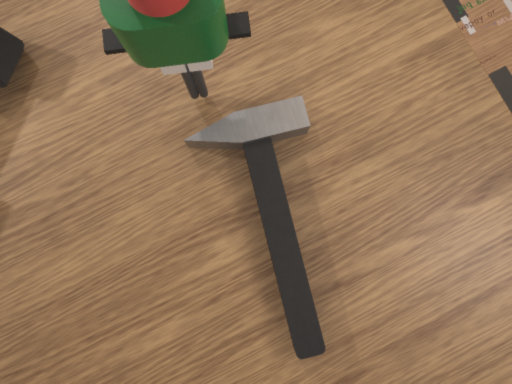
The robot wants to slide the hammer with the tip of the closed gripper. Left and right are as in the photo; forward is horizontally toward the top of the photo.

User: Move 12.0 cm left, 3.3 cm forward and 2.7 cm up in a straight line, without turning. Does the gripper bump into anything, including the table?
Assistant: No
